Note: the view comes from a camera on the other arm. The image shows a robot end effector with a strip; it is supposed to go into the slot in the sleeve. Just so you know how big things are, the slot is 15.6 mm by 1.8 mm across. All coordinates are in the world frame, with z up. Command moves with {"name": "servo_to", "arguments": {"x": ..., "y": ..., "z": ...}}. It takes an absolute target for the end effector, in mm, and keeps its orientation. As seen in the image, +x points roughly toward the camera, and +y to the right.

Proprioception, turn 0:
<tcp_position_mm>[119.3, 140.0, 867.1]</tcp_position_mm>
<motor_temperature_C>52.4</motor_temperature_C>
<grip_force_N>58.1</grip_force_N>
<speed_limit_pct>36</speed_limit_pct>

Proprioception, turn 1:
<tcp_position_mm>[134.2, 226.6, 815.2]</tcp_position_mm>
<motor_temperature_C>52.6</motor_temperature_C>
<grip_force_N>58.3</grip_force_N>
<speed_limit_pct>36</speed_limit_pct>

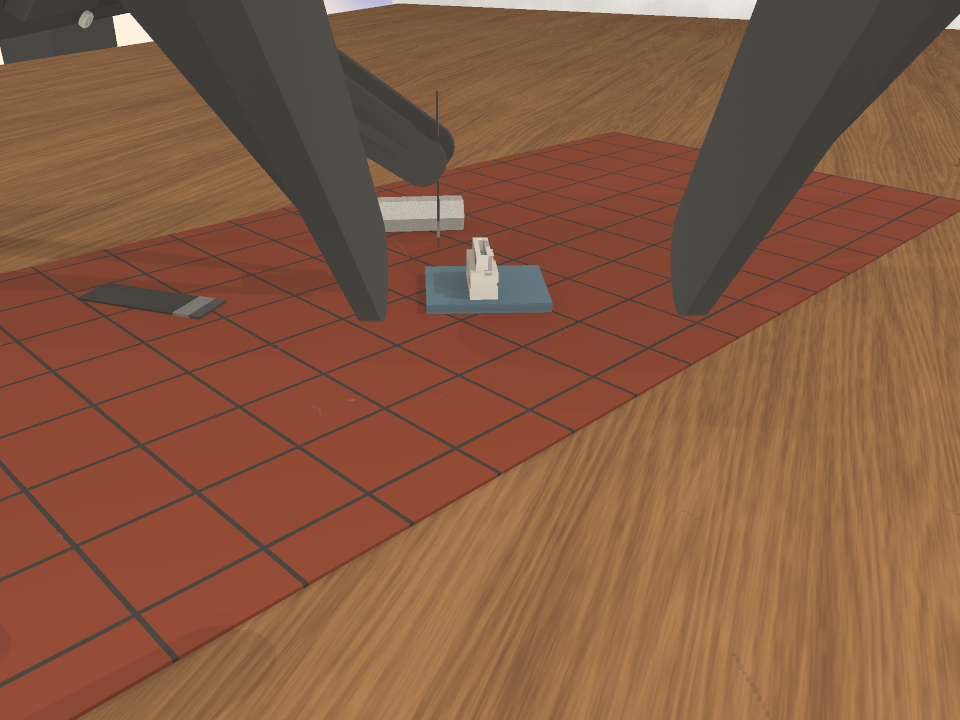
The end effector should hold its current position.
{"name": "servo_to", "arguments": {"x": 134.2, "y": 226.6, "z": 815.2}}

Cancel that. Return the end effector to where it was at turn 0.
{"name": "servo_to", "arguments": {"x": 119.3, "y": 140.0, "z": 867.1}}

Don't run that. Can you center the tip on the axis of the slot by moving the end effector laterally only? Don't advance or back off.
{"name": "servo_to", "arguments": {"x": 136.7, "y": 241.7, "z": 815.2}}
